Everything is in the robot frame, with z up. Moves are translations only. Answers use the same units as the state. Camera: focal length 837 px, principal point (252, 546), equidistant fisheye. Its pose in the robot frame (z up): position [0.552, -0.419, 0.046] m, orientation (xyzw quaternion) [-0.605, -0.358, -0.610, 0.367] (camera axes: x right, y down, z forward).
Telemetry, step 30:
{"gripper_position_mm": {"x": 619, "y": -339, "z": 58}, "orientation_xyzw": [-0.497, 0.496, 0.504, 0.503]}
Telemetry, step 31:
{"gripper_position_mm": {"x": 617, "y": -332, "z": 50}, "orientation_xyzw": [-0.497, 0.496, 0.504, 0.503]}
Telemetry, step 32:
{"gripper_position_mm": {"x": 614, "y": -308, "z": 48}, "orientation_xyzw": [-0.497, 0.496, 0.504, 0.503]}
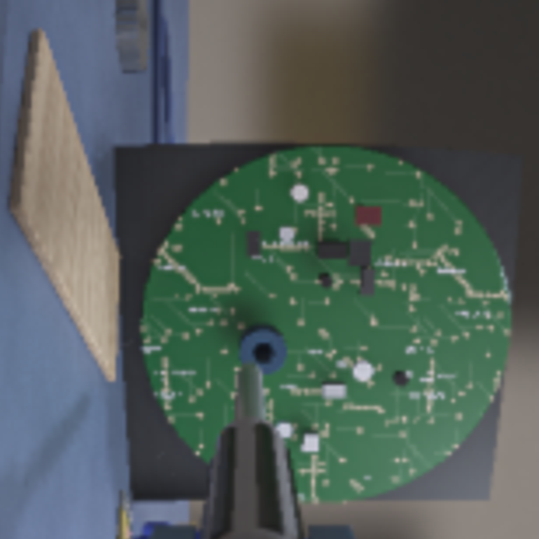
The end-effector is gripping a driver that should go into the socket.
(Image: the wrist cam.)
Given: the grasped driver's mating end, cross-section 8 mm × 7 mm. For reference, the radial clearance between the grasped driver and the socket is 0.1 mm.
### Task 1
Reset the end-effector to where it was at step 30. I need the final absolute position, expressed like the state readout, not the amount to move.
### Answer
{"x": 619, "y": -339, "z": 58}
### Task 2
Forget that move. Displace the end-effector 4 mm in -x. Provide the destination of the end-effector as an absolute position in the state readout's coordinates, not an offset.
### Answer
{"x": 610, "y": -308, "z": 48}
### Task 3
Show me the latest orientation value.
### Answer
[-0.497, 0.496, 0.504, 0.503]
